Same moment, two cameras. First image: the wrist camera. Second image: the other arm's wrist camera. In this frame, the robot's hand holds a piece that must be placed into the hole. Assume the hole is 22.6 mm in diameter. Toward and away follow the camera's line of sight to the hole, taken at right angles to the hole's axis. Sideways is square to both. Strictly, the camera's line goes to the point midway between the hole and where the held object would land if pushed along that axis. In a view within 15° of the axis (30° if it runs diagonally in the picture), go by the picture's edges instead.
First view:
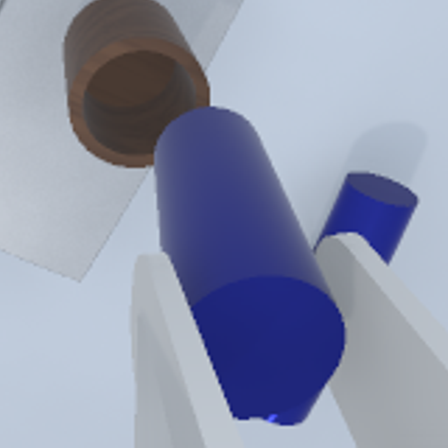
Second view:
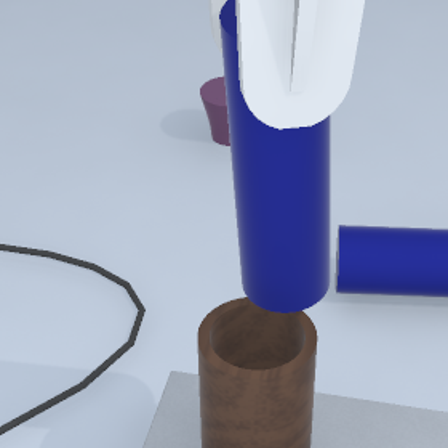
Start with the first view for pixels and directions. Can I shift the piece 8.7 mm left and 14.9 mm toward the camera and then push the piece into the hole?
No. Tilt the piece's rear end 3 degrees right and 6 degrees away from the camera, pivoting on its tip. Then make that move, and slide it straight in.
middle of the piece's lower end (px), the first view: [208, 158]
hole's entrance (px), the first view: [139, 104]
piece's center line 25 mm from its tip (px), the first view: [220, 204]
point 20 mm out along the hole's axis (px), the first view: [152, 143]
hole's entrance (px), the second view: [257, 335]
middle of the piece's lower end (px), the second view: [285, 279]
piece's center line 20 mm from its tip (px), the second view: [283, 219]
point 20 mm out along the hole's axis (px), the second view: [258, 270]
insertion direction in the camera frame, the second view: [-0.01, 0.76, 0.65]
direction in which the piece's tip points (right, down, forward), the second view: [0.04, 0.68, 0.74]
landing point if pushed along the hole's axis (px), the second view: [285, 292]
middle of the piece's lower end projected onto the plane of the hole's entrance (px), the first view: [204, 150]
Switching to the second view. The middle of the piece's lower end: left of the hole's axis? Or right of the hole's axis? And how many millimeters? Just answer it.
6.5 mm right
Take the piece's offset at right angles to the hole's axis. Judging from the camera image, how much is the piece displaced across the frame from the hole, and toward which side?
6.5 mm toward the right
